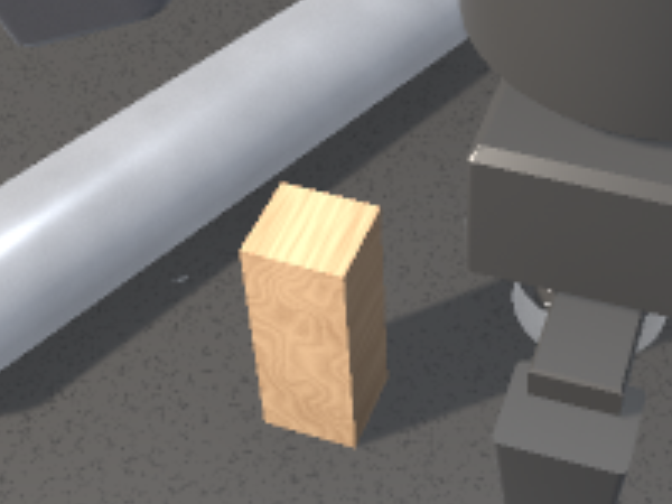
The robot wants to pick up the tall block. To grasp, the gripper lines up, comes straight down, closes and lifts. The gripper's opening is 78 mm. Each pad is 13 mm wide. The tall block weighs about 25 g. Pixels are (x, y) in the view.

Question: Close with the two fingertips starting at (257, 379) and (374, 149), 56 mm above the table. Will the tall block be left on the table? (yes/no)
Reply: no
